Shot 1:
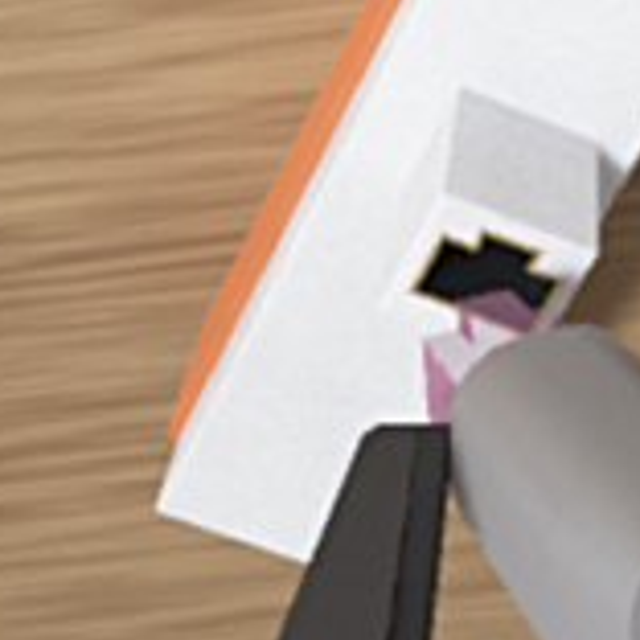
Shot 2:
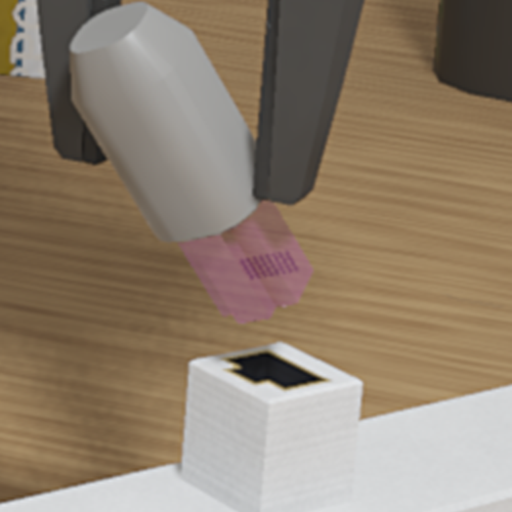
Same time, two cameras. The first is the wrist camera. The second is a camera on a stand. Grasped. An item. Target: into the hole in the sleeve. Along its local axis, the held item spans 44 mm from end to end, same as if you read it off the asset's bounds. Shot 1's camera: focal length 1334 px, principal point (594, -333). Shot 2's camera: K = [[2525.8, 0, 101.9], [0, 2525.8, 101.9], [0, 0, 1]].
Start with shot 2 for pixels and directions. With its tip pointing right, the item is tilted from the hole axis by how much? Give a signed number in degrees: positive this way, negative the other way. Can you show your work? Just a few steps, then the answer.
Tip at (268, 294)
30 mm back along its center line: (160, 113)
If it were straight, that would be at (287, 70)
The difference has a component of 121.7 px left
At about 7.97 px/mm, that's 121.7 / 7.97 = 15.3 mm
Its rear end leans asin(15.3 / 30) = 31° that way, so its tip points right
So: 31
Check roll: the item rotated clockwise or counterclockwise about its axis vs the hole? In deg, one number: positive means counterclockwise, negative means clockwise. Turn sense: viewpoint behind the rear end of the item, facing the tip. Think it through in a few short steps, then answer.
Across its tip, its midline runs from (231, 301) to (306, 287)
Matched to the hole, that would run from (242, 288) to (296, 301)
So it's rolled about 26° counterclockwise
So: 26
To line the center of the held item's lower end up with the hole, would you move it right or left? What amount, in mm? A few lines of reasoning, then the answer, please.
Tip at (268, 294), hole at (275, 370)
Gap along the axis ≈ 10.9 mm
Pushed straight in, it lands at (262, 373)
Its miss has a component of 13.0 px left
Scale that way ≈ 7.66 px/mm
Offset = 13.0 / 7.66 = 1.7 mm
So: right, 1.7 mm
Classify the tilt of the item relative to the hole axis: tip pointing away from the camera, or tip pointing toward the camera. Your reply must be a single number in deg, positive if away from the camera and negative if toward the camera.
16
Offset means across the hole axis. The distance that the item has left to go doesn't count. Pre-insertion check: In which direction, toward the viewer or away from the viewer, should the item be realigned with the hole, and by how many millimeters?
Away from the viewer, 1.7 mm
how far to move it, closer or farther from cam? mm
farther, 1.7 mm
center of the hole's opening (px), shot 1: (486, 286)
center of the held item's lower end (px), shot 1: (486, 359)
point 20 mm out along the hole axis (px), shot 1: (467, 470)
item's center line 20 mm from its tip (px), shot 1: (567, 454)
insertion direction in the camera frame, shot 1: [0.00, -0.33, 0.94]
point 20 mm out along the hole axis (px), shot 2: (287, 224)
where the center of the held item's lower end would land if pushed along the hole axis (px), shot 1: (495, 267)
